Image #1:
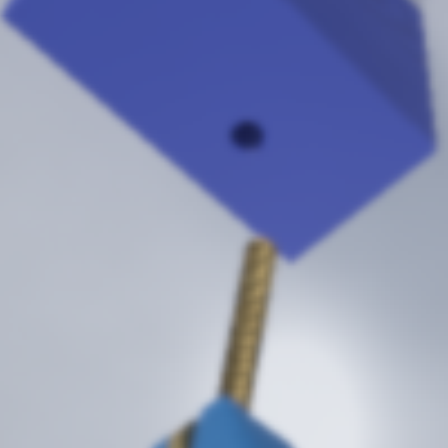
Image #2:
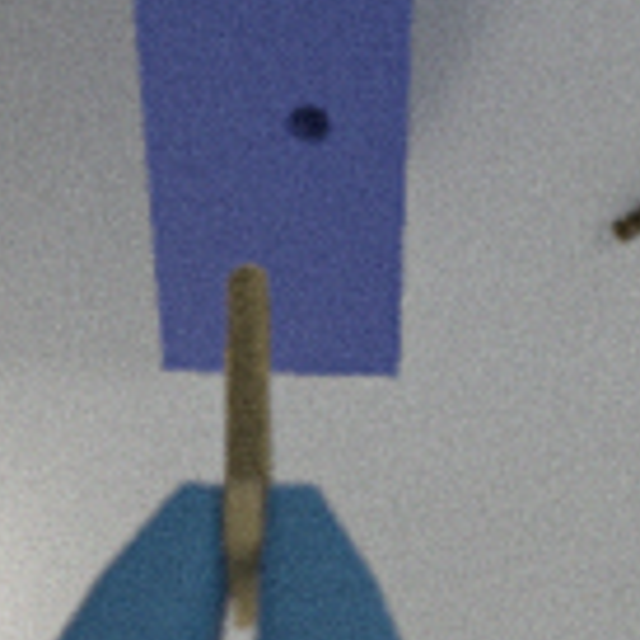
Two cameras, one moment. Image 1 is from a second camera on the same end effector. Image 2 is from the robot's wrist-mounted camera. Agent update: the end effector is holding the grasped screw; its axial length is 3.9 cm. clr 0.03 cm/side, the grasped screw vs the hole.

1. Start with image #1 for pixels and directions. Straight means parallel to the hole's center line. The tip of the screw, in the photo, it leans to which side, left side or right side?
right
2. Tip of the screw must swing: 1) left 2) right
1
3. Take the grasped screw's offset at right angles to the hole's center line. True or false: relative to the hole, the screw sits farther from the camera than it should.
False
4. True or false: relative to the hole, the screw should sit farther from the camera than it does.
True
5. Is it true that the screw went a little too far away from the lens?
No
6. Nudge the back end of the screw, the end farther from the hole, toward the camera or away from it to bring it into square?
Toward the camera
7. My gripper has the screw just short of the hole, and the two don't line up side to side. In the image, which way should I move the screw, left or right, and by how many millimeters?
Left, 3 mm
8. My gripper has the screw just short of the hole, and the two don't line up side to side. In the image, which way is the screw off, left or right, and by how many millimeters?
Right, 3 mm
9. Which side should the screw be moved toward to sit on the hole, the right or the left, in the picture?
left
